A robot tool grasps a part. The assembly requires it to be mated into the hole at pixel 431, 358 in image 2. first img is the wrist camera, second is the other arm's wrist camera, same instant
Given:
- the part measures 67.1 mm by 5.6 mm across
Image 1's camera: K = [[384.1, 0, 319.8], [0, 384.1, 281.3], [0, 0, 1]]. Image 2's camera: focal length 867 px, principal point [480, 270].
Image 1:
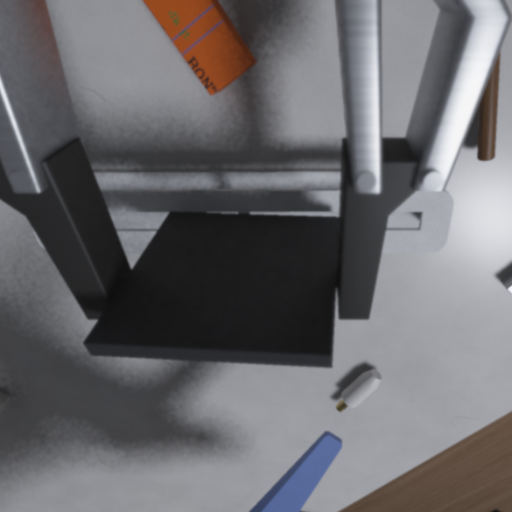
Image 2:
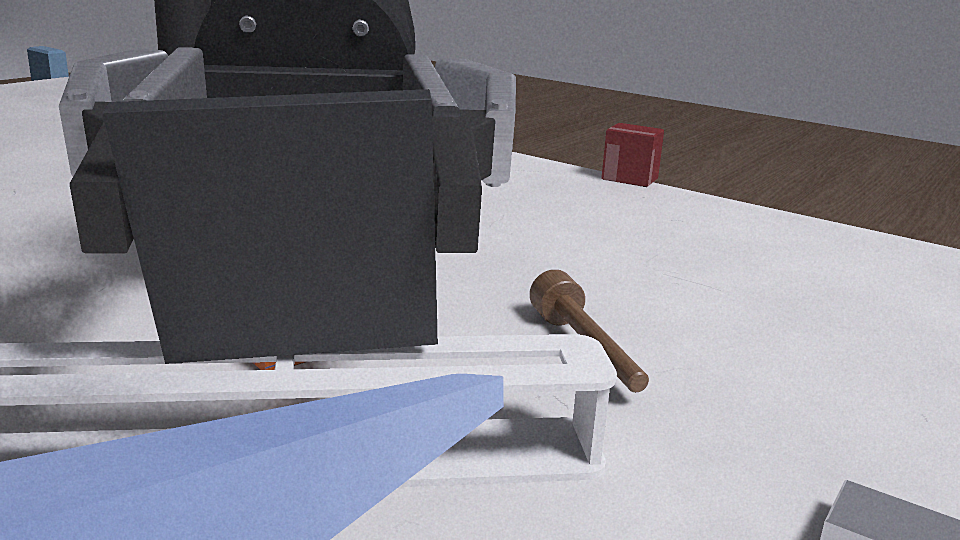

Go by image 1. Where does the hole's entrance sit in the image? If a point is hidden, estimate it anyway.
[335, 221]
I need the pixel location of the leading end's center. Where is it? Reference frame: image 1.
[254, 219]
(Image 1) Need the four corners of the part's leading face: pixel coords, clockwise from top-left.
[170, 211], [339, 216], [339, 228], [173, 222]
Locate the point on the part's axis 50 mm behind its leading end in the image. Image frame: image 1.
[222, 311]
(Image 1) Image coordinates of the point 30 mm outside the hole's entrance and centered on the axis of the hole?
[338, 255]
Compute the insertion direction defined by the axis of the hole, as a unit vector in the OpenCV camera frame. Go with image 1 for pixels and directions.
[0.00, -0.52, 0.86]
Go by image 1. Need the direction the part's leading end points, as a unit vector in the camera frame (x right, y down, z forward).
[0.07, -0.67, 0.74]
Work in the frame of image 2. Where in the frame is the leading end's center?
[304, 347]
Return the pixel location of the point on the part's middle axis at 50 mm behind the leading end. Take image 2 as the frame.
[280, 169]
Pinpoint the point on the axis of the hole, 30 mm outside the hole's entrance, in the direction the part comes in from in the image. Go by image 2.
[434, 249]
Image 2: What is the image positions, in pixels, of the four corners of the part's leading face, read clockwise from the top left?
[169, 350], [436, 331], [437, 345], [165, 364]
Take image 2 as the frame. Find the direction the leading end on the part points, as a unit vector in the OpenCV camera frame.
[-0.01, 0.83, 0.55]
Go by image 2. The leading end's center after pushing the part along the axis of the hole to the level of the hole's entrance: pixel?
[304, 357]
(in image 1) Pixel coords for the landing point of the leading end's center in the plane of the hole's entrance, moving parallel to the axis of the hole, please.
[255, 217]
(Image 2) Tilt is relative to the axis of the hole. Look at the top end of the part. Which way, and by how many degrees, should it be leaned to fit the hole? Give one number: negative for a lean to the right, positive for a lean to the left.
-4°
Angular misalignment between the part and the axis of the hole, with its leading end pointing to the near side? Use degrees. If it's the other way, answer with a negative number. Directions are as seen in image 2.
-11
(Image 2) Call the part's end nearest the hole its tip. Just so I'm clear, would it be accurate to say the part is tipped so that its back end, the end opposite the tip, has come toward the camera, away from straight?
Yes
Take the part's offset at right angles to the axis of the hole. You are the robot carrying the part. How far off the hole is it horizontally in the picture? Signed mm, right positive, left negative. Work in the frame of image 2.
-32.0 mm
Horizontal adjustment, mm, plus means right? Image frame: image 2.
32.0 mm
